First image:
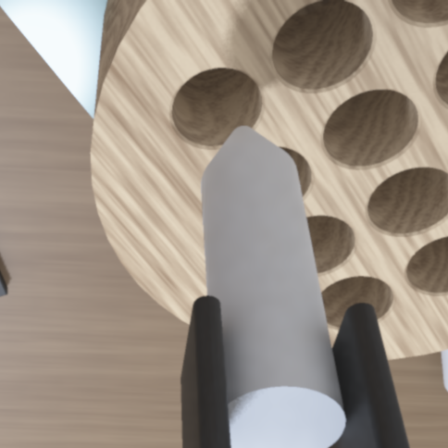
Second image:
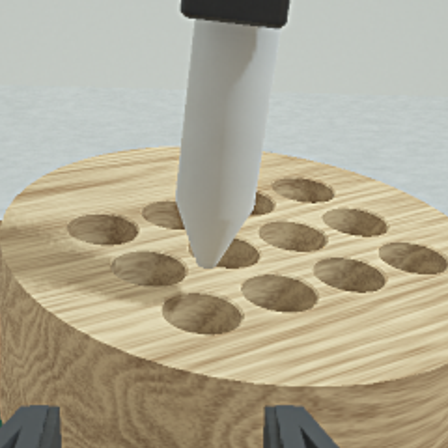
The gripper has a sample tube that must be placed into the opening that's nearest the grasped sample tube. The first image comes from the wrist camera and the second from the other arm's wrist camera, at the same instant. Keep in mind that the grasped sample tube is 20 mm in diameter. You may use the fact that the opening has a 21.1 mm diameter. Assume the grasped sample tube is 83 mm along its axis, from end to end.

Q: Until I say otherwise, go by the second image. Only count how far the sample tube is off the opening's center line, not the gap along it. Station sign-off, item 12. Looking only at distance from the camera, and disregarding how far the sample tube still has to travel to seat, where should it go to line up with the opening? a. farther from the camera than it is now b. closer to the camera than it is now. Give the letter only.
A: b
